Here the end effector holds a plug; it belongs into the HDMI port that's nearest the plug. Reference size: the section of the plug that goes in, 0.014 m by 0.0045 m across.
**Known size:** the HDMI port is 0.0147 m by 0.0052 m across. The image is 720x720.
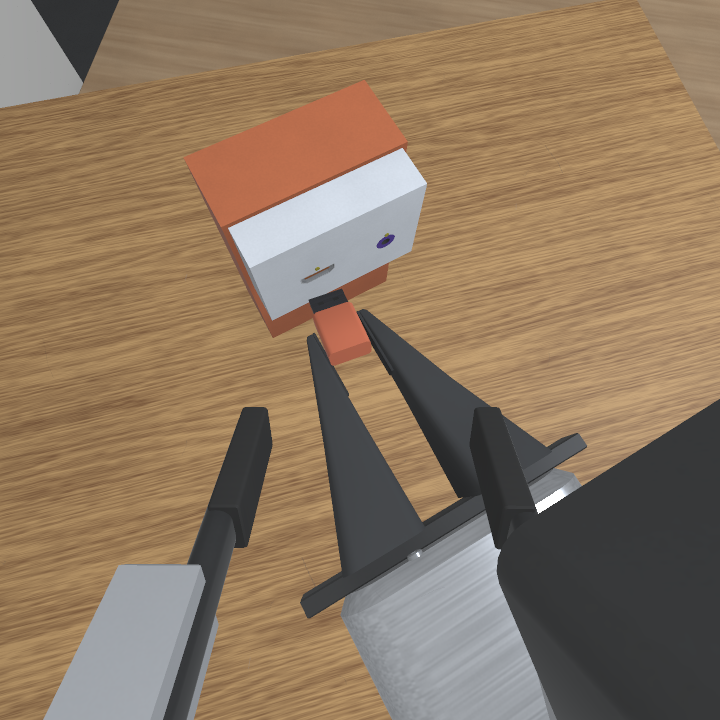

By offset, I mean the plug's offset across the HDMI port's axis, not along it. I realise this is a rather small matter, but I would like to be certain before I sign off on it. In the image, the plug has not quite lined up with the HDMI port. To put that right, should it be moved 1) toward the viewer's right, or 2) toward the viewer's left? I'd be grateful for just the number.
1
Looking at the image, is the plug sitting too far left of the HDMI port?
Yes
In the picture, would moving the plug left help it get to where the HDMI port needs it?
No
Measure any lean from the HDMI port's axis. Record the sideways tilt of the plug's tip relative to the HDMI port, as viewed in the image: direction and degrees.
Right, 5°
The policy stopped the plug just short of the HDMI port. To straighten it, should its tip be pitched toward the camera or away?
Its tip should be pitched toward the camera.
